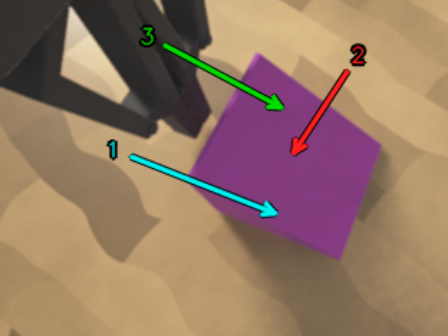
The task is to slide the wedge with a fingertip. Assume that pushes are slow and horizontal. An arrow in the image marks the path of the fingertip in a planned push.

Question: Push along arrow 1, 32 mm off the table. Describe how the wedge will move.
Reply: It slides, and turns counterclockwise by about 45° (seen from above).
